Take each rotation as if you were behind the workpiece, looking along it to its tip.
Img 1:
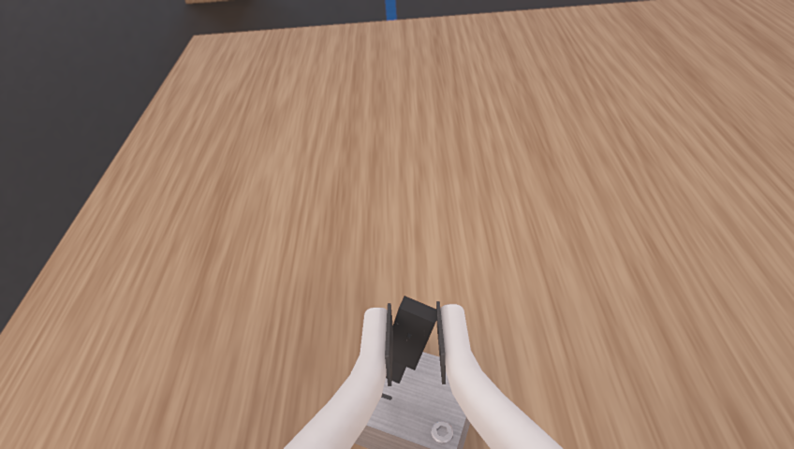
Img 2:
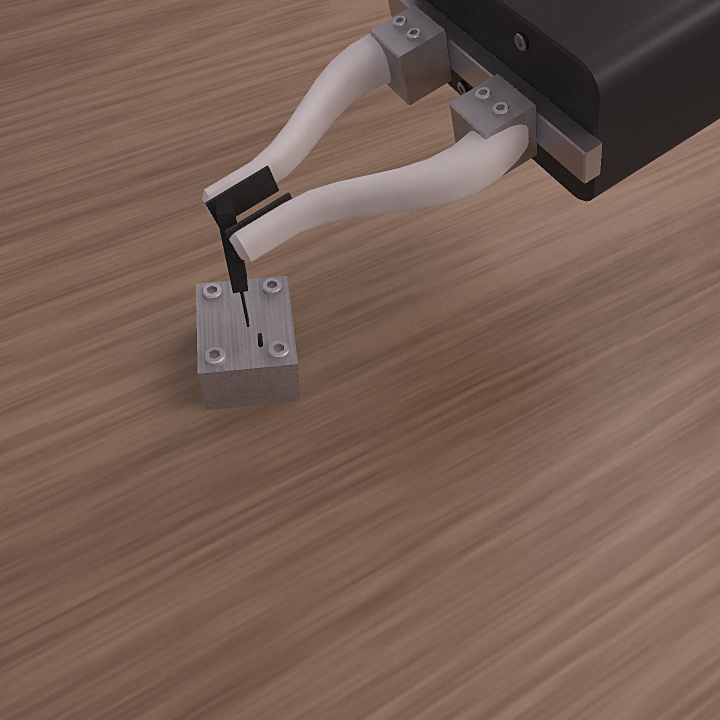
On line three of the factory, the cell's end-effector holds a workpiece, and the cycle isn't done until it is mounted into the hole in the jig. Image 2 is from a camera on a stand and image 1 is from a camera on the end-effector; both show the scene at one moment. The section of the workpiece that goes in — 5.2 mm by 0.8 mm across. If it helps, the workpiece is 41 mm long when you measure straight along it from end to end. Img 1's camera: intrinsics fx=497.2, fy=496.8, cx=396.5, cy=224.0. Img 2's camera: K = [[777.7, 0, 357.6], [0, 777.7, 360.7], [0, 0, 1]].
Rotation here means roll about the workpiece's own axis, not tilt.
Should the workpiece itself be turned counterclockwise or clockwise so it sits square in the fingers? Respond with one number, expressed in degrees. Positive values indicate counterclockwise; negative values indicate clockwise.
21

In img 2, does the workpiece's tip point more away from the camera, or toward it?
Away

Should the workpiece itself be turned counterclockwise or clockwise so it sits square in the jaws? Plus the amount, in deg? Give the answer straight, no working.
21° counterclockwise
